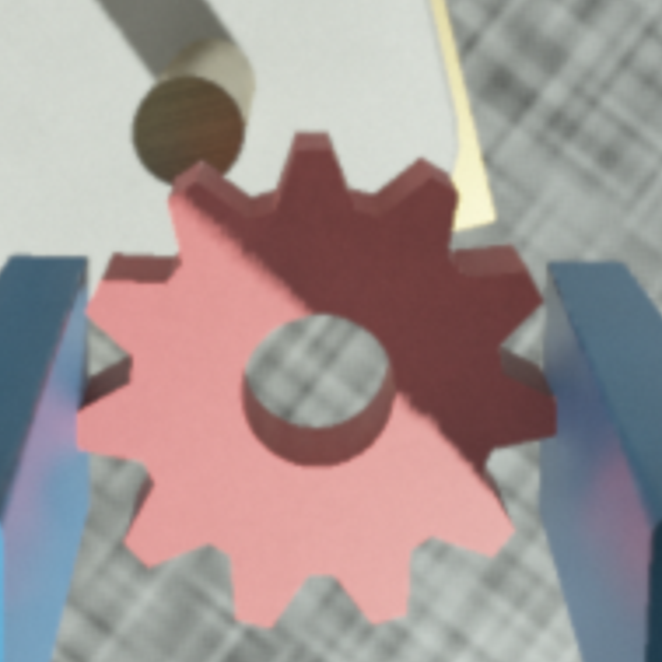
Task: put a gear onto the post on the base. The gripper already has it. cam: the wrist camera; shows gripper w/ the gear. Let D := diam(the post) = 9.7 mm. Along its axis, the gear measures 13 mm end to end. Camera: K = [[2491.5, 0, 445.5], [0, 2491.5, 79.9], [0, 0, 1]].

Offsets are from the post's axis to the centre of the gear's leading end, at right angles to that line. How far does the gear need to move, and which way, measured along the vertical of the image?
12.0 mm toward the top
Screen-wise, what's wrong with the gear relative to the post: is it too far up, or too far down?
It's too far down on the screen.
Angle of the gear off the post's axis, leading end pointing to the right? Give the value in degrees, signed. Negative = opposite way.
0
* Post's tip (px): (188, 132)
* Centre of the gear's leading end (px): (315, 355)
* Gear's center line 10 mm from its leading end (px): (317, 383)
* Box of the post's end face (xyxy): [131, 76, 245, 188]
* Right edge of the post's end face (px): (245, 132)
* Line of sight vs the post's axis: 6 degrees
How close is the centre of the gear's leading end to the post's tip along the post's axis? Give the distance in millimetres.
Can't tell exactly when looking along the axis: about 22 to 44 mm. A look from the side would settle it.
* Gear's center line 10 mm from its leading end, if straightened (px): (316, 382)
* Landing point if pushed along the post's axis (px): (310, 271)
